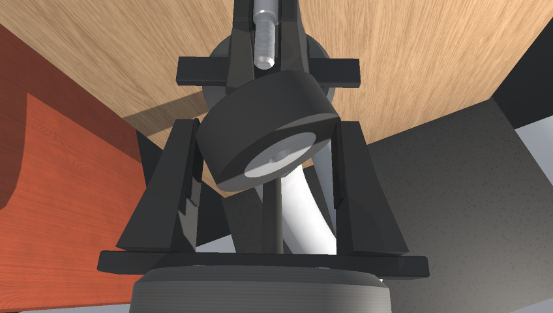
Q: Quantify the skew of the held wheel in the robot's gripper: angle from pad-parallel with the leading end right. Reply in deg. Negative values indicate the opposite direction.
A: -29

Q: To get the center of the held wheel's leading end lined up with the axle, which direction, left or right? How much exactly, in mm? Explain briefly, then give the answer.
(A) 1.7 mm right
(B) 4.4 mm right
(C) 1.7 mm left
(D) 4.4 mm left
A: Leading end at (257, 115), axle at (263, 65)
Gap along the axis ≈ 22.4 mm
Pushed straight on, it lands at (259, 65)
Its miss has a component of 4.2 px left
Scale that way ≈ 2.52 px/mm
Offset = 4.2 / 2.52 = 1.7 mm
Final answer: A

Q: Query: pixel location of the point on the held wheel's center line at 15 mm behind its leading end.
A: (276, 148)

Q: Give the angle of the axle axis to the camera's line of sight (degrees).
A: 54°
